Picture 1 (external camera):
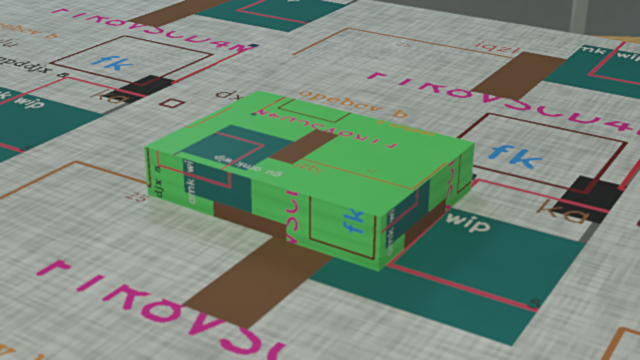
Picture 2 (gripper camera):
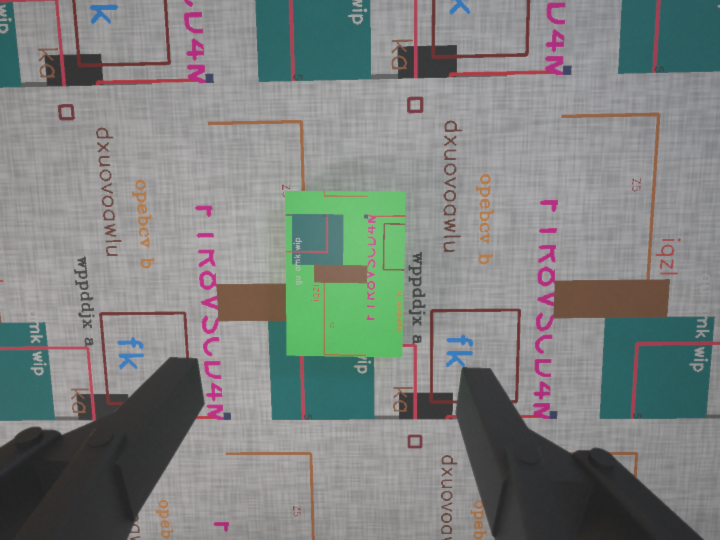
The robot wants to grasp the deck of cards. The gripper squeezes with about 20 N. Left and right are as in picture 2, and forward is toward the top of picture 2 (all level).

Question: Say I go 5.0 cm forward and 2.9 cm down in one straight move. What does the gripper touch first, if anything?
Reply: Nothing
